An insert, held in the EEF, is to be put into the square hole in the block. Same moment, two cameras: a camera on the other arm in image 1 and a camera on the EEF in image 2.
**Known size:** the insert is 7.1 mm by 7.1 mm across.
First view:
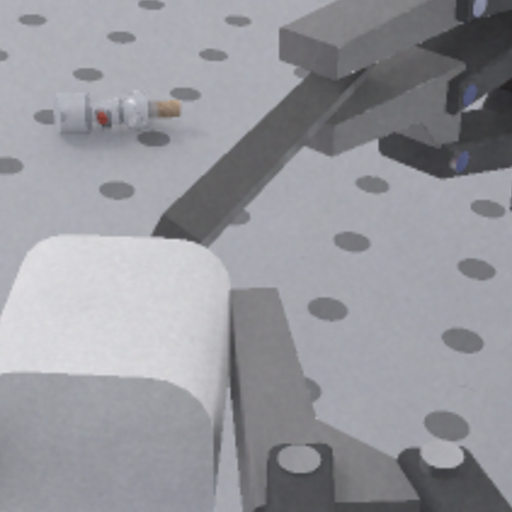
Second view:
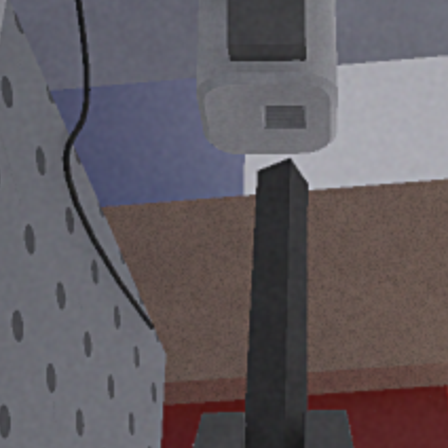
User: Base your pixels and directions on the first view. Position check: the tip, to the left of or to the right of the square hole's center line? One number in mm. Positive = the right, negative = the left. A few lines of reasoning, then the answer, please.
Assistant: Tip at x=172, y=244, square hole at x=135, y=298
Gap along the axis ≈ 15.0 mm
Pushed straight in, it lands at x=161, y=300
Its miss has a component of 25.4 px to the right
Scale that way ≈ 7.3 px/mm
Offset = 25.4 / 7.3 = 3.5 mm
Answer: 3.5

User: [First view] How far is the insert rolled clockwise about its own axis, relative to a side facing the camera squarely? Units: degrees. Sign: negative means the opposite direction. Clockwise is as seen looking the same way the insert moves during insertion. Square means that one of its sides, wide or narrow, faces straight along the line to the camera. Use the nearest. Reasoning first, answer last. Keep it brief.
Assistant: Across its tip, its midline runs from x=153, y=230 to x=192, y=258
Square to the camera, that would run from x=155, y=227 to x=189, y=261
So it's rolled about 12° clockwise
Answer: 12

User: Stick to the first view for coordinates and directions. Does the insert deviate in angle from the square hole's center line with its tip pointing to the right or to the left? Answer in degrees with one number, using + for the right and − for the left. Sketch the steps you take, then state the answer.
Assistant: Tip at x=172, y=244
50 mm back along its center line: x=299, y=116
If it were straight, that would be at x=201, y=102
The difference has a component of 97.2 px to the right
At about 5.57 px/mm, that's 97.2 / 5.57 = 17.5 mm
Its back end leans asin(17.5 / 50) = 20° that way, so its tip points to the left
Answer: -20

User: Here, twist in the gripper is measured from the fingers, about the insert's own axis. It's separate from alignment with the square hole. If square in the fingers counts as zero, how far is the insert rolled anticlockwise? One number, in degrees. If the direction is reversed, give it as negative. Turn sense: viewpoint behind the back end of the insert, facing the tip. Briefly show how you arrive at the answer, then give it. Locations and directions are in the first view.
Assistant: Across its tip, its midline runs from x=153, y=230 to x=192, y=258
Square in the fingers, that would run from x=151, y=239 to x=194, y=249
So it's rolled about 26° anticlockwise
Answer: 26

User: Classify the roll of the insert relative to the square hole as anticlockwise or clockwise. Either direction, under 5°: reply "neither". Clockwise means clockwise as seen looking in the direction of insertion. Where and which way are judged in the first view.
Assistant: anticlockwise
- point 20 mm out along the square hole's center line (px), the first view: x=153, y=225
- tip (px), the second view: x=282, y=177
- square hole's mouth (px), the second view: x=283, y=117
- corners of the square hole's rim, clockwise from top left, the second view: x=262, y=106, x=303, y=106, x=304, y=127, x=264, y=128
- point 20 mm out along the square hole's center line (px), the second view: x=284, y=209
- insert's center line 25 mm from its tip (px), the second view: x=280, y=272
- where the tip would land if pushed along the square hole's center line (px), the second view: x=282, y=107
